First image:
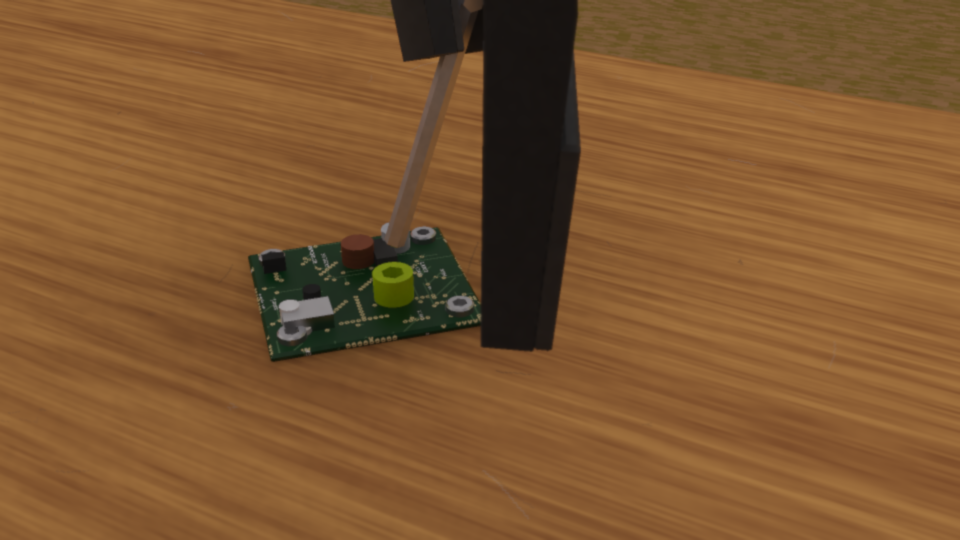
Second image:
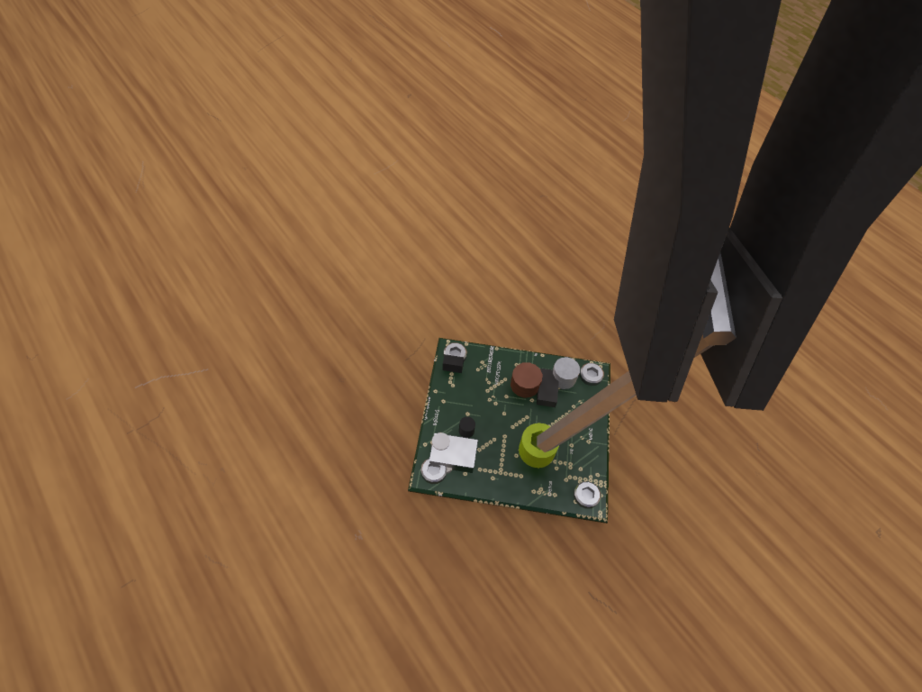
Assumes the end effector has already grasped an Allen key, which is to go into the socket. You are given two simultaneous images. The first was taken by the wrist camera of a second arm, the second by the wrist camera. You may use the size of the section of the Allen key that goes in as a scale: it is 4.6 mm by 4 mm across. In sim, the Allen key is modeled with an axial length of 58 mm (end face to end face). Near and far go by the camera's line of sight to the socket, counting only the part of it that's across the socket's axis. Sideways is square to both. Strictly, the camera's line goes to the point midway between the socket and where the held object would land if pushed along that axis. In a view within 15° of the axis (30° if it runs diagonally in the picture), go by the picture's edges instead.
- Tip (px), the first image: (393, 243)
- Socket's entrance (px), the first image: (392, 272)
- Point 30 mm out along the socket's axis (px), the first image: (385, 151)
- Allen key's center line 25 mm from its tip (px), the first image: (426, 139)
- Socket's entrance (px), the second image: (540, 440)
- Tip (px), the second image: (544, 443)
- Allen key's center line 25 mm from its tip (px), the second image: (605, 401)
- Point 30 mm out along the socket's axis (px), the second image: (563, 380)
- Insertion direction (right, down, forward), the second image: [-0.04, 0.54, 0.84]
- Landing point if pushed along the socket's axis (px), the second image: (537, 461)
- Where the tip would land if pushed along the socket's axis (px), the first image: (396, 285)
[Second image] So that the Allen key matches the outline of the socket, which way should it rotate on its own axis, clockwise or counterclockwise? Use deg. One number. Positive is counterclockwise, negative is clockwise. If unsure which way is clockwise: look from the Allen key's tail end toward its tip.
-5
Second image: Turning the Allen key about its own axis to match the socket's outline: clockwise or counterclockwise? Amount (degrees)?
5° clockwise
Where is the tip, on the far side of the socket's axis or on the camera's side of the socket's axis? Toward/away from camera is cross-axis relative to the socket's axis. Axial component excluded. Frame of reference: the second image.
Camera's side
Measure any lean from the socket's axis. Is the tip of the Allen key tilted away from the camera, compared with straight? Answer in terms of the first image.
No
